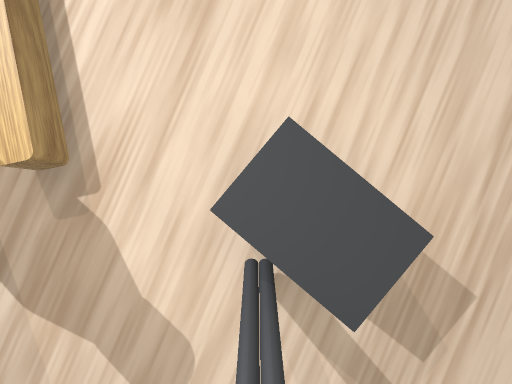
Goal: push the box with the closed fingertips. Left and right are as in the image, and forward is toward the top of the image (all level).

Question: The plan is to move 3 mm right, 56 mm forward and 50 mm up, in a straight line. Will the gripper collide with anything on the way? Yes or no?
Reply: Yes

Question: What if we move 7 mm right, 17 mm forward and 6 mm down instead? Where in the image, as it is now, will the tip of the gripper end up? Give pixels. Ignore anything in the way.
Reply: (270, 232)
